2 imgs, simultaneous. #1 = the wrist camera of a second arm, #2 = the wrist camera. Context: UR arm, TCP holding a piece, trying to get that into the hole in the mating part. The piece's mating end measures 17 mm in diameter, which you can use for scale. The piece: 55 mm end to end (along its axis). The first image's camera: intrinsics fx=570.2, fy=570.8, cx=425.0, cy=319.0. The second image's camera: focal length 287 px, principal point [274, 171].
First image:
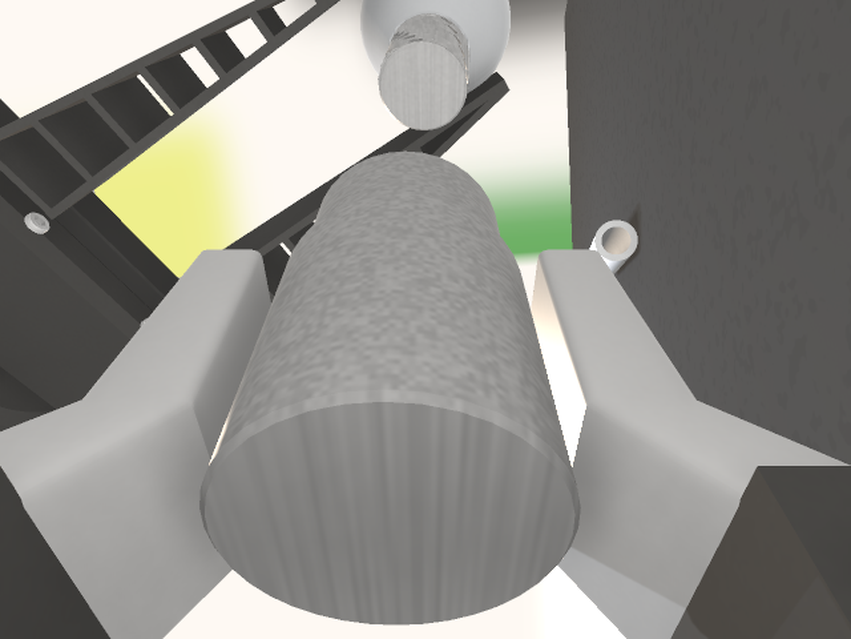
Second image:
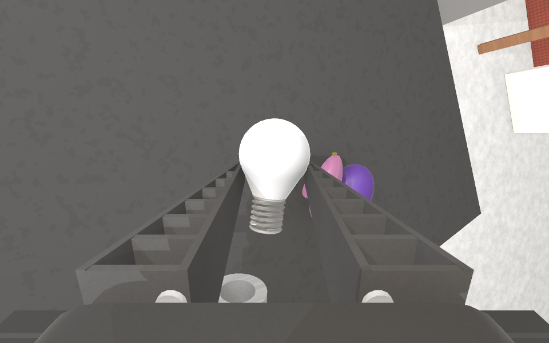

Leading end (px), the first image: [422, 89]
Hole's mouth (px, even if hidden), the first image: [407, 240]
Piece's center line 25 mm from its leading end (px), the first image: [431, 43]
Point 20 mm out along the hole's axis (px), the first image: [409, 190]
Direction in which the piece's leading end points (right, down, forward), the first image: [-0.07, 0.69, -0.72]
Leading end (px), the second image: [265, 228]
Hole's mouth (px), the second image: [237, 290]
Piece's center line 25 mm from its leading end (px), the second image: [271, 180]
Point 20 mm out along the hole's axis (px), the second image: [238, 254]
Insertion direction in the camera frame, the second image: [-0.04, 0.97, 0.24]
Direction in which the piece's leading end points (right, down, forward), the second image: [-0.12, 0.99, 0.11]
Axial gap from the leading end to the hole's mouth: 28.6 mm
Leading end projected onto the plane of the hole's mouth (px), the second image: [263, 278]
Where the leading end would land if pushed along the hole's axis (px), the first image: [421, 140]
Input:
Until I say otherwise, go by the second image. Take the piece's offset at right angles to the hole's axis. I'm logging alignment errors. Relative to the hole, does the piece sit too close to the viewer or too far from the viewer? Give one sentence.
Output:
It sits too far from the viewer.
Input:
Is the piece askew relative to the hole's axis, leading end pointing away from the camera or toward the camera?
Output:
Toward
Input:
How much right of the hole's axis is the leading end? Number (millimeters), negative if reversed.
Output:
12.9
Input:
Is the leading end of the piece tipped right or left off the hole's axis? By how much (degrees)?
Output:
4.9° left
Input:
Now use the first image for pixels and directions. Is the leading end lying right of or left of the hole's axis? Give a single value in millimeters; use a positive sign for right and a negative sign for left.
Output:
1.6
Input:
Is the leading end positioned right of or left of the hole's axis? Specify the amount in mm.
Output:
1.6 mm right
